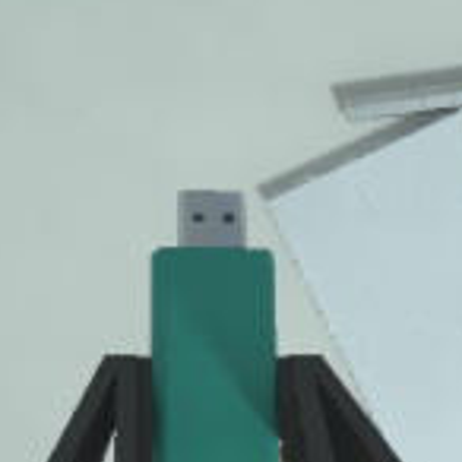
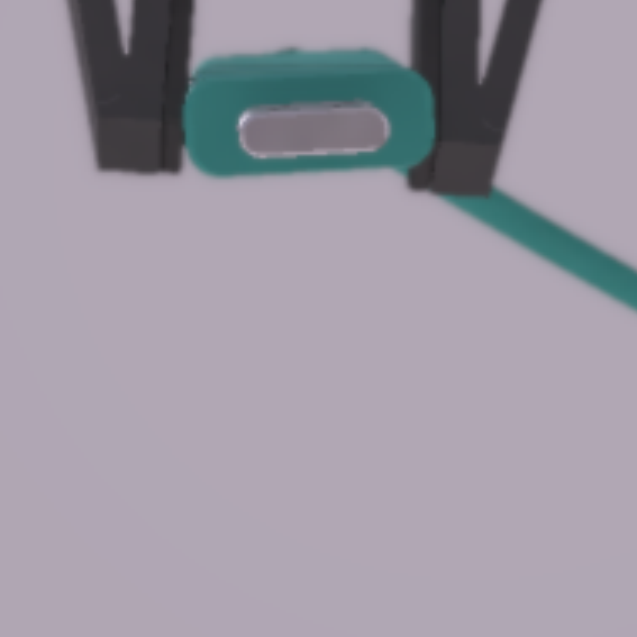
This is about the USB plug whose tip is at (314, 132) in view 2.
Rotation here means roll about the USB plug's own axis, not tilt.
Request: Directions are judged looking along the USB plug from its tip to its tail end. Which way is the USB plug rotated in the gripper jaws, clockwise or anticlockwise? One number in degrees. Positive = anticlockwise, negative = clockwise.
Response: 7
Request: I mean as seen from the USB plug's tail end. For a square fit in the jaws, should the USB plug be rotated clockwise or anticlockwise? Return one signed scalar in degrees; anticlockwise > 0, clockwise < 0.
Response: 7
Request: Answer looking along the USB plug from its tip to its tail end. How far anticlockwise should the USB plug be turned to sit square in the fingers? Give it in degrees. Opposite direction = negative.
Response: -7
